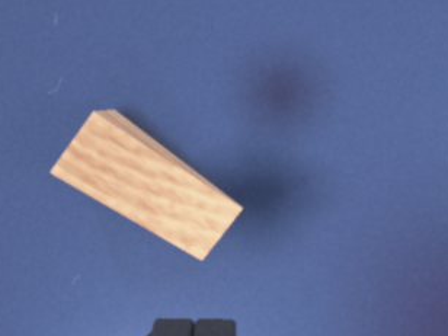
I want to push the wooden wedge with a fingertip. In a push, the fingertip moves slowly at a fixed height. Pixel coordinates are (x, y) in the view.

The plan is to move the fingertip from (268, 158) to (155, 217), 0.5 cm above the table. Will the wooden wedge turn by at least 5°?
Yes

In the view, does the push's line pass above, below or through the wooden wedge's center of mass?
Below it

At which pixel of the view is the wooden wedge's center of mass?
(136, 175)

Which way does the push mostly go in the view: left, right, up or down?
left
